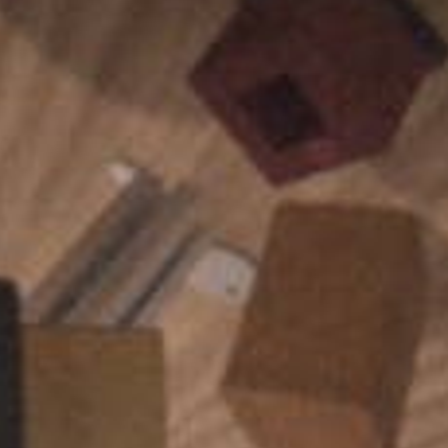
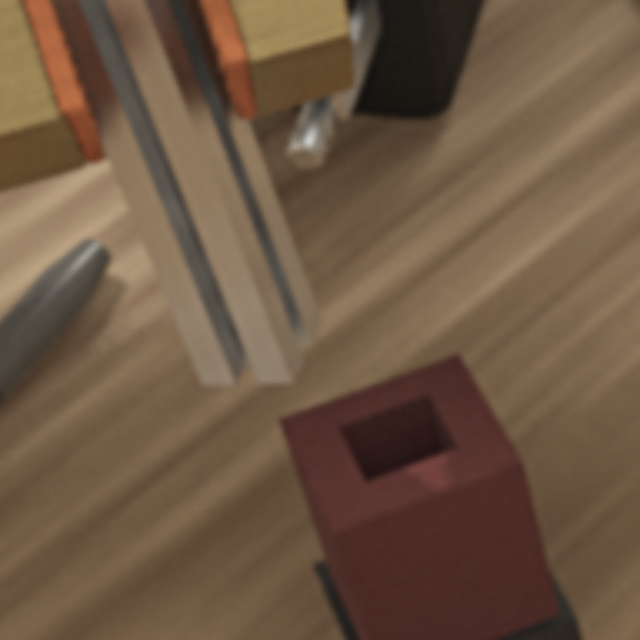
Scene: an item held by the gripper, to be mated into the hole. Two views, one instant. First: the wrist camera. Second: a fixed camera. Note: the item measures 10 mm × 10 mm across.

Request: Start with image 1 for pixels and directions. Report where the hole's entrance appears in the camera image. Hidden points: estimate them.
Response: (282, 114)
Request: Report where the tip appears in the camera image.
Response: (176, 207)
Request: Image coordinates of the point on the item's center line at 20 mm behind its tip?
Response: (93, 307)
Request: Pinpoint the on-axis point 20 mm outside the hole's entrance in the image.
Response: (223, 207)
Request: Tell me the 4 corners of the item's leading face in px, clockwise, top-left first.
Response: (139, 169), (204, 187), (213, 244), (151, 224)
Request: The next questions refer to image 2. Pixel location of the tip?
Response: (263, 354)
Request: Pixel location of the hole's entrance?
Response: (397, 437)
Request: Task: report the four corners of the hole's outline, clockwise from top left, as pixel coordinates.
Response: (338, 427), (428, 394), (458, 448), (365, 482)
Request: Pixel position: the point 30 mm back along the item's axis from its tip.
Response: (165, 106)
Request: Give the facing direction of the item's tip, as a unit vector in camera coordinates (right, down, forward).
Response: [0.18, 0.76, 0.62]
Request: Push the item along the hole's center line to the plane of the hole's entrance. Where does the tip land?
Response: (302, 470)
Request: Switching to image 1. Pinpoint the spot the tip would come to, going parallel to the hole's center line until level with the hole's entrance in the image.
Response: (226, 134)
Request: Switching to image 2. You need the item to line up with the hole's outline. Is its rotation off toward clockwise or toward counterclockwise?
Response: It's off toward clockwise.
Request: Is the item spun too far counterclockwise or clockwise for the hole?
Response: Clockwise
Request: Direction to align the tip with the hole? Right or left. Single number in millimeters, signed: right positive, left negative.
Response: 11
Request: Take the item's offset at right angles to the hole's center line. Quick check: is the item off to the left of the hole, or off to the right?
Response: It's off to the left.
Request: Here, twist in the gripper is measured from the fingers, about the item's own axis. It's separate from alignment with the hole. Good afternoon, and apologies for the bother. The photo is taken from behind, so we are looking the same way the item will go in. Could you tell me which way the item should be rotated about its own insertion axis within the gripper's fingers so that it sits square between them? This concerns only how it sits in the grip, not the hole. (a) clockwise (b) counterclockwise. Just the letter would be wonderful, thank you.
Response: b
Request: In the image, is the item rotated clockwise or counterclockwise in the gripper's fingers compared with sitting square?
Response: clockwise
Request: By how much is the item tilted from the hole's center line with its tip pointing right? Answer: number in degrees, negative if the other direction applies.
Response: 3
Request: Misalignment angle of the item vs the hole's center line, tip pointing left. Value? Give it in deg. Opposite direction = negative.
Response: -3
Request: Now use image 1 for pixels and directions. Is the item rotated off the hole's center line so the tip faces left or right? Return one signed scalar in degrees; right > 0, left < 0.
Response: 4
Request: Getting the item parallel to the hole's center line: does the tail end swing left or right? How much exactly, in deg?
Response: Right, 4°
